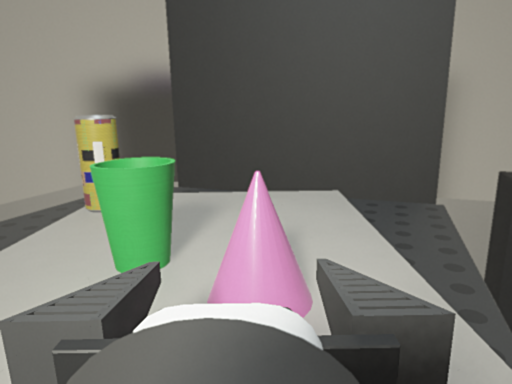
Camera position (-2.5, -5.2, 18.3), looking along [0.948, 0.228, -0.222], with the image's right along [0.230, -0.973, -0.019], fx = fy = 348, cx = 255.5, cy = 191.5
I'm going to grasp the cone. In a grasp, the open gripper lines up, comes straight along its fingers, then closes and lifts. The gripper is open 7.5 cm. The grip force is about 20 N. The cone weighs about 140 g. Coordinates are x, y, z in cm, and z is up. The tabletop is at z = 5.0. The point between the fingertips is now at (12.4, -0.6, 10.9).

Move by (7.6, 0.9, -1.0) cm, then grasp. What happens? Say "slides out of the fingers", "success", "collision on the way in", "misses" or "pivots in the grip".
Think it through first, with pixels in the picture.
Open fingertips: (203, 236) and (310, 234)
Their height above the table: 5.0 cm
Way in: clear.
The fingers overlap it by 2.0 cm from their tips.
Width at the pads: 4.1 cm
Once gripped, the pads press on it about 20° from head-on.
Weight: about 140 g
Center of mass: (259, 267)
The pads can hold that.
Answer: success

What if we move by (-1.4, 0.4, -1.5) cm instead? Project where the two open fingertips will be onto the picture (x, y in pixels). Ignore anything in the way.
(140, 315) and (305, 312)

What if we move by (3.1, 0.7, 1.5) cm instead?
(174, 221) and (307, 218)
